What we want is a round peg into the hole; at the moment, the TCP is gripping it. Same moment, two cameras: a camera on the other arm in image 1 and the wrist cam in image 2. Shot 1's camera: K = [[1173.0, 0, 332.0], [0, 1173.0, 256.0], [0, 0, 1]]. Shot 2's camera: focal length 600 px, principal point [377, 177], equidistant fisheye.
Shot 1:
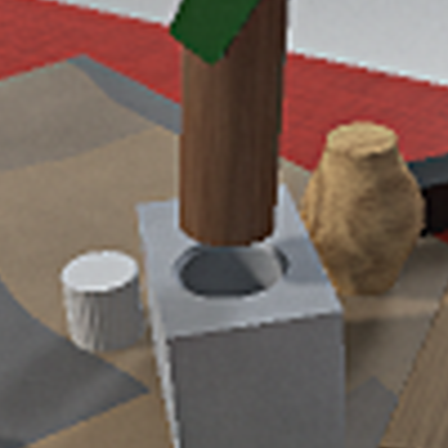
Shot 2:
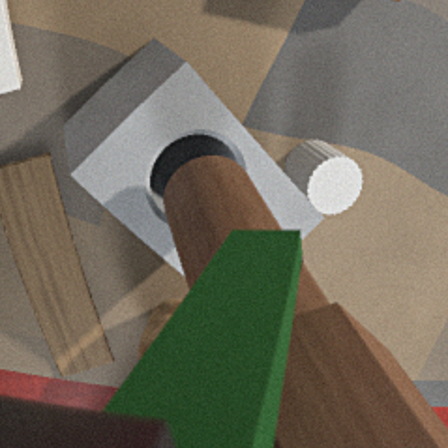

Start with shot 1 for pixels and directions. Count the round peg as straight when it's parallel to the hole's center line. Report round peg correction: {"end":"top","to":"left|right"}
{"end":"top","to":"left"}
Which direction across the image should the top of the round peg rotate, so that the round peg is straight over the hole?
Left
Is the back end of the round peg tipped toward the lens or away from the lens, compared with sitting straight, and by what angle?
Away from the lens, 2°
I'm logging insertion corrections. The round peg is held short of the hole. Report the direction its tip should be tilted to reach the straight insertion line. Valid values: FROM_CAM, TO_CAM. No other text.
FROM_CAM
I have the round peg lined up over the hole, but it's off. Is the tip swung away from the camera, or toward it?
Toward the camera.
